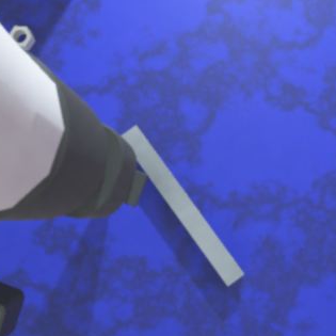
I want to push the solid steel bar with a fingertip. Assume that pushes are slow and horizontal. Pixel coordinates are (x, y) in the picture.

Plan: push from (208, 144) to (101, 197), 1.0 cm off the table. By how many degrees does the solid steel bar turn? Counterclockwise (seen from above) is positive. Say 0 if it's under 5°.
40
